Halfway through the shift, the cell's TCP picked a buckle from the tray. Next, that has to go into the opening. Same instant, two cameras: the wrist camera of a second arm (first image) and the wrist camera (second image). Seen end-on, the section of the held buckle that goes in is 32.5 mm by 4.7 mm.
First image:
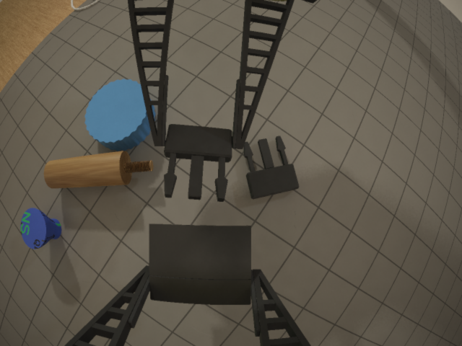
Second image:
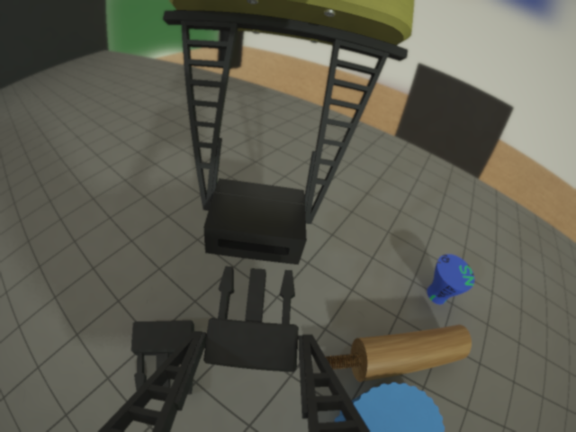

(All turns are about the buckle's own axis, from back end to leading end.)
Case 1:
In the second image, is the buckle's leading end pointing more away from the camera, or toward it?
away
